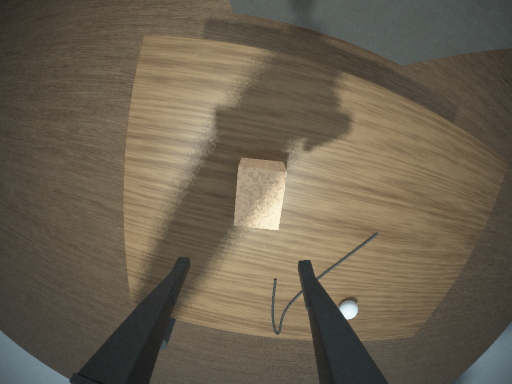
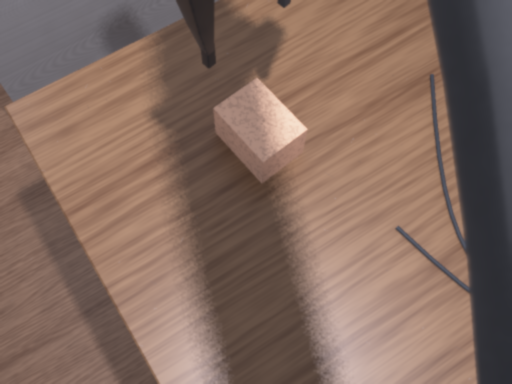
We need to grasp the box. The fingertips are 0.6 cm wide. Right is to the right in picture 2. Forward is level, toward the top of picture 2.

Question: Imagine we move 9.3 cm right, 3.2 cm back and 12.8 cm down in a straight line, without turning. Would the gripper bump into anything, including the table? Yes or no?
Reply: No
